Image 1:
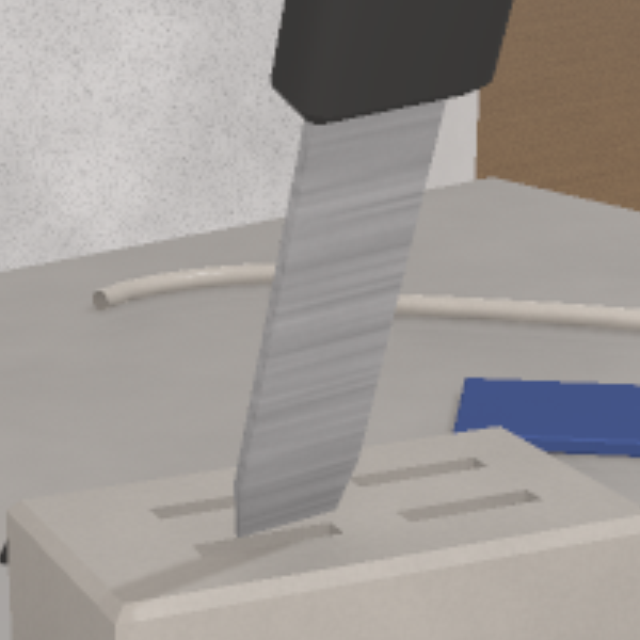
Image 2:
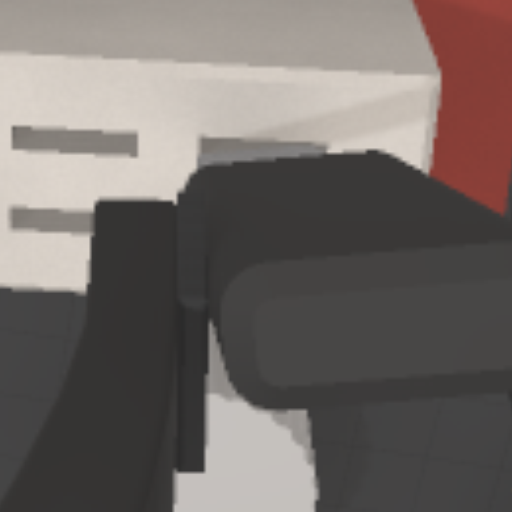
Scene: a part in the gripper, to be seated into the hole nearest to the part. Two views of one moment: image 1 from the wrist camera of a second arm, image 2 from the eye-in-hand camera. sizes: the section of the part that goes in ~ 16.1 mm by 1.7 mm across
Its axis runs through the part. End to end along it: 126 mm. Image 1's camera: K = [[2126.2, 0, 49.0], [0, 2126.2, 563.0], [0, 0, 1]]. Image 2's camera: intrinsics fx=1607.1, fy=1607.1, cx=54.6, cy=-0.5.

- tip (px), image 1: (285, 521)
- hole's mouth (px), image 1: (267, 539)
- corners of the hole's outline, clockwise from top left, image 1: (190, 545), (330, 522), (344, 533), (203, 556)
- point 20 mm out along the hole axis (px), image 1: (268, 377)
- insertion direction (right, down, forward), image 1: [0.03, 0.92, 0.38]
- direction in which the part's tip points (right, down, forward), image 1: [-0.09, 0.73, 0.68]
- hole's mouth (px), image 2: (262, 152)
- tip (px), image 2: (251, 152)
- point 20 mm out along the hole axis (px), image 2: (271, 220)
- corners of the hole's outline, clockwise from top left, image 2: (199, 136), (328, 143), (326, 167), (198, 160)
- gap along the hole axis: 2.3 mm
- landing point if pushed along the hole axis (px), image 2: (250, 145)
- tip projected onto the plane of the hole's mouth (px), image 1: (285, 539)
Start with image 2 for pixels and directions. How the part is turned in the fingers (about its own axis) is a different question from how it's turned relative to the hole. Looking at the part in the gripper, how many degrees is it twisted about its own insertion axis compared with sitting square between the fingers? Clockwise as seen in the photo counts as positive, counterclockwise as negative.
-6°
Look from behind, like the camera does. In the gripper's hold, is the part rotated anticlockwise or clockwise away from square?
It's rotated anticlockwise by 6 degrees.
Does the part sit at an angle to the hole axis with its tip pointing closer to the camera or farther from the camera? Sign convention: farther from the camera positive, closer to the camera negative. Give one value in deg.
21
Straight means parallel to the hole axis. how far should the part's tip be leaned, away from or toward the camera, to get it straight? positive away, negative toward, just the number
-21°
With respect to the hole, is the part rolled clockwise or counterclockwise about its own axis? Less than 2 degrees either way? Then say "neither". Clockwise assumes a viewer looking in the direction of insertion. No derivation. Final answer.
counterclockwise
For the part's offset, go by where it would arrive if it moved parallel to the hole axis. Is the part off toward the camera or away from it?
toward
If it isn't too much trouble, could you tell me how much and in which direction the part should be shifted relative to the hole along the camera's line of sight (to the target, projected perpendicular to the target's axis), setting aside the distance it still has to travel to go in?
1.3 mm away from the camera
